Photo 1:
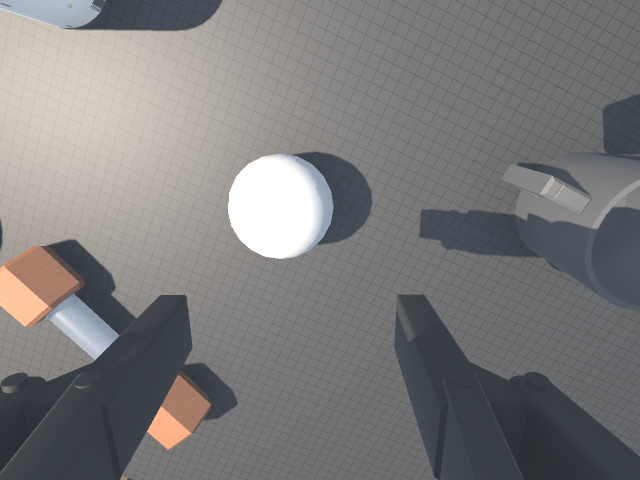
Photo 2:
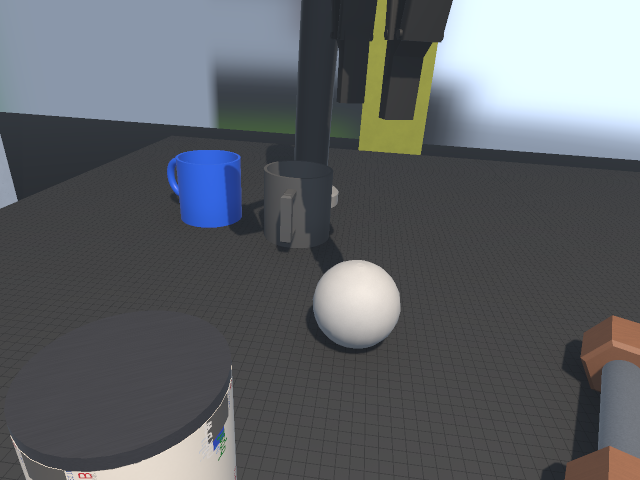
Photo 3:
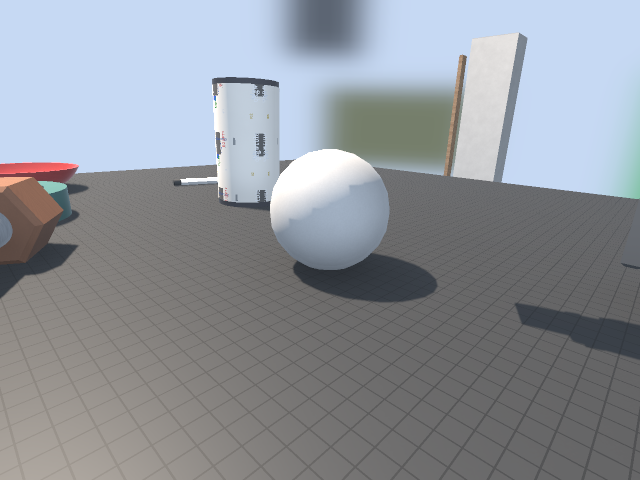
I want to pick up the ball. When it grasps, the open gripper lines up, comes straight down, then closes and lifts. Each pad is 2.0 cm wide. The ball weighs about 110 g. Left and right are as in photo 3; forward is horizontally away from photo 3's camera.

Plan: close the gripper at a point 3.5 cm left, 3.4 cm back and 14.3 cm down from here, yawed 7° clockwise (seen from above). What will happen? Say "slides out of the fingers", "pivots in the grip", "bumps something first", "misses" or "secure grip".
misses
